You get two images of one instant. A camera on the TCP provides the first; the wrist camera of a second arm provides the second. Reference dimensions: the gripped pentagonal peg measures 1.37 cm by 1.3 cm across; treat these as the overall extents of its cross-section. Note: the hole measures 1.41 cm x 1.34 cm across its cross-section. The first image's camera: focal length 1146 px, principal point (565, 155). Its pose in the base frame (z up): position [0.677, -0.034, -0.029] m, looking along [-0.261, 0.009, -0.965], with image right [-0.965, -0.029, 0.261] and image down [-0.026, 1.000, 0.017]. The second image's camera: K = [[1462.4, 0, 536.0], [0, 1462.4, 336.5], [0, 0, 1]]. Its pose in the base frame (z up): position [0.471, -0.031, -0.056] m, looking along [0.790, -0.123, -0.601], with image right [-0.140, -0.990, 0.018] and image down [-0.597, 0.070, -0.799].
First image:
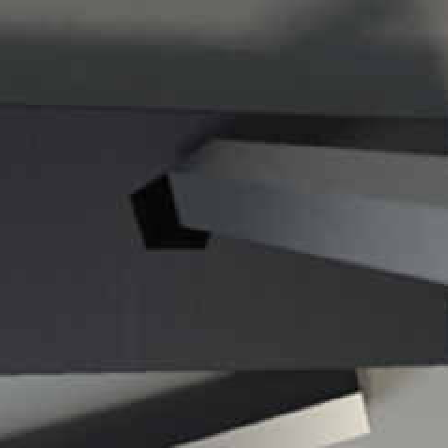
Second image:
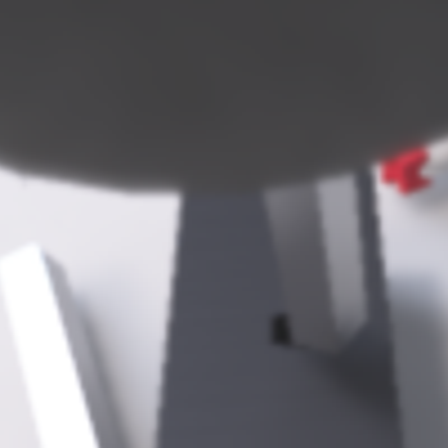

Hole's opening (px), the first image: (176, 211)
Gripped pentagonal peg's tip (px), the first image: (209, 186)
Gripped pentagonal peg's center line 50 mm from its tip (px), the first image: (388, 213)
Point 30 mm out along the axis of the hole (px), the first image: (161, 226)
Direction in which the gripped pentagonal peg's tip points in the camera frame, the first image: [-0.66, -0.04, 0.75]
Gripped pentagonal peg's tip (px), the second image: (326, 321)
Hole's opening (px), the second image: (304, 328)
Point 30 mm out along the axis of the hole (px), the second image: (290, 186)
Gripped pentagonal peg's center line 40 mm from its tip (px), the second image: (308, 200)
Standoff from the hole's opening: 4.7 mm
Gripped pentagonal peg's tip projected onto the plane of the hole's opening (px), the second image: (327, 342)
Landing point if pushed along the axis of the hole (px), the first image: (211, 185)
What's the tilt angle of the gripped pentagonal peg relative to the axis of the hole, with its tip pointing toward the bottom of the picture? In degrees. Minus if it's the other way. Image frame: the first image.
-2
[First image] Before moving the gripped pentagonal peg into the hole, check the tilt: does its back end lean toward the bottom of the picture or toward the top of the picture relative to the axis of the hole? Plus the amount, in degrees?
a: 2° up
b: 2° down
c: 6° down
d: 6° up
b
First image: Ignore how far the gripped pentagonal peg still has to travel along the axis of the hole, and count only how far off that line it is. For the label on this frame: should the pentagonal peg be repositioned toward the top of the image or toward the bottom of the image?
Bottom
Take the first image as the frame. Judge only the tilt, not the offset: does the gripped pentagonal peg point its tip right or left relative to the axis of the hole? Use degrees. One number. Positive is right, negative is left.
-26
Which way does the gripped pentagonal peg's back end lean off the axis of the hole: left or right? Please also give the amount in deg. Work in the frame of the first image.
Right, 26°
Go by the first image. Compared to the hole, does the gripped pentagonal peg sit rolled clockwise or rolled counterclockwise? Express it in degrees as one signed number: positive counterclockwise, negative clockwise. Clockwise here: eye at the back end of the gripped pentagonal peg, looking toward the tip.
-1
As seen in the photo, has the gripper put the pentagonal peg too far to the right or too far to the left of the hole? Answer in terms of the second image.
It has put it too far to the right.
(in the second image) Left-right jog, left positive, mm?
3.9 mm
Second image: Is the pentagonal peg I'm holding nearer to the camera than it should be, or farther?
It's nearer than it should be.
